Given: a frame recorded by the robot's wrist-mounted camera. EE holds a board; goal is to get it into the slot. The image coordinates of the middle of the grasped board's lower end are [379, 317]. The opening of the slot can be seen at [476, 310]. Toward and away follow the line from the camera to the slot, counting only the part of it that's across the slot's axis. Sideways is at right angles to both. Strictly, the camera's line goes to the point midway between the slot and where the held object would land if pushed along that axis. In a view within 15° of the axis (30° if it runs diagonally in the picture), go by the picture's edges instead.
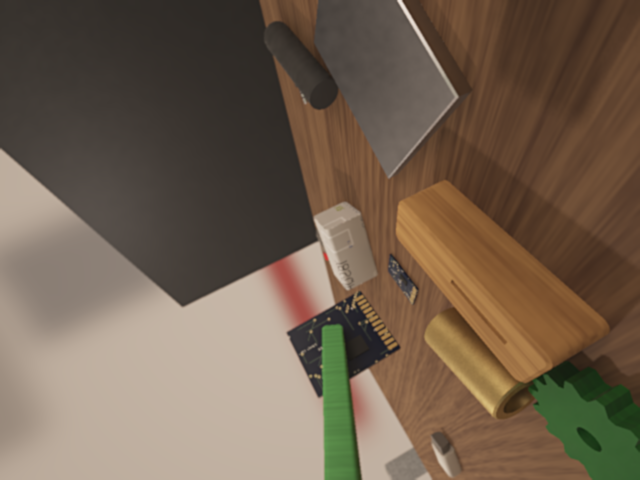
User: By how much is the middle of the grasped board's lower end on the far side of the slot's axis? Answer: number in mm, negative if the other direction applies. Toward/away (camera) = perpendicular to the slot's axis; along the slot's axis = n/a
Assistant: +2.6
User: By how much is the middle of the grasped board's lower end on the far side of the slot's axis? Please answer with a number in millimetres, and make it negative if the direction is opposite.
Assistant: +2.6
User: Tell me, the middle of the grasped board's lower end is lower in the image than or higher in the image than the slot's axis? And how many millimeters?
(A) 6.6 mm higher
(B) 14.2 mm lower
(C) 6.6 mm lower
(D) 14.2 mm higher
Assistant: D
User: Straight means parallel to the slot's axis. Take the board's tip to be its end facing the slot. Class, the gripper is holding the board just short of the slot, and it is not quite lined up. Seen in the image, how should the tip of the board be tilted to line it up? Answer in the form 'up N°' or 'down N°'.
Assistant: down 2°
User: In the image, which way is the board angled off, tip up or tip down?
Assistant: Tip up
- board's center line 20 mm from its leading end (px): [334, 344]
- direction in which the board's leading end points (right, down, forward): [0.87, -0.46, 0.14]
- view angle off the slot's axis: 64°
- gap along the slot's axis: 32.8 mm
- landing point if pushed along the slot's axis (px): [451, 279]
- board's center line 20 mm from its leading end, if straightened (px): [333, 342]
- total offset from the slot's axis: 14.4 mm
